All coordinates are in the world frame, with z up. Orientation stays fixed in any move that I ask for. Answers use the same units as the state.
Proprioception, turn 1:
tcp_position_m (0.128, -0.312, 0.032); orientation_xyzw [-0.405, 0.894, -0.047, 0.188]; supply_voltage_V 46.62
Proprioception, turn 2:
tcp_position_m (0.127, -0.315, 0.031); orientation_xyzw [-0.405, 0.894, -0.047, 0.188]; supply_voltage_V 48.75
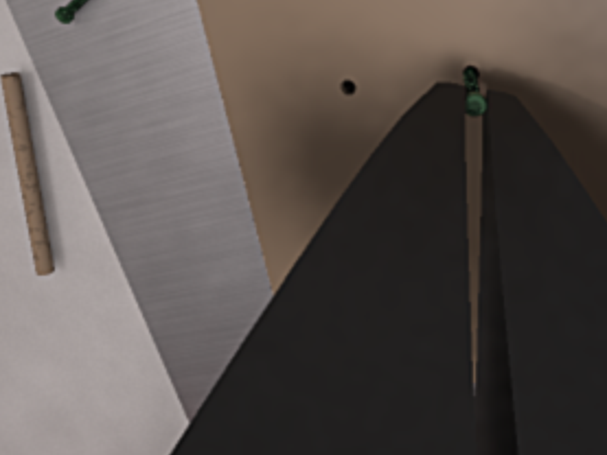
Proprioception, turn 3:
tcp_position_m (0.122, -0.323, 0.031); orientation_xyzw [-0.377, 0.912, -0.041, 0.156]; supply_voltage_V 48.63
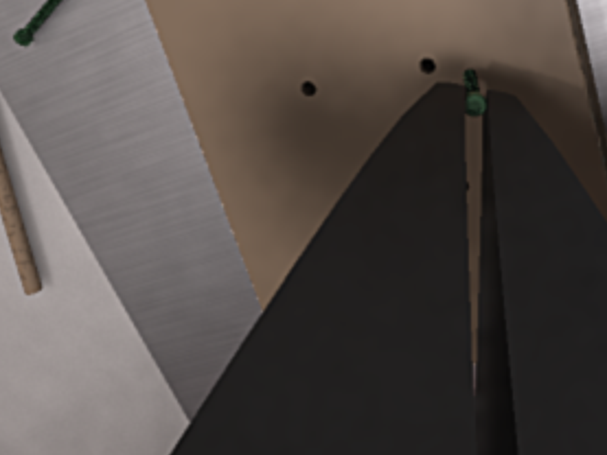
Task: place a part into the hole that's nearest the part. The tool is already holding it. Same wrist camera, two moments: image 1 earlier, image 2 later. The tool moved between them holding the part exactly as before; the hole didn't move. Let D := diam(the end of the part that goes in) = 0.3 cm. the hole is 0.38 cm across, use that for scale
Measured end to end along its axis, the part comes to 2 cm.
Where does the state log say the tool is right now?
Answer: (0.122, -0.323, 0.031)

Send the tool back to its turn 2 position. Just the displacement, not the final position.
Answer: (0.005, 0.008, 0.000)
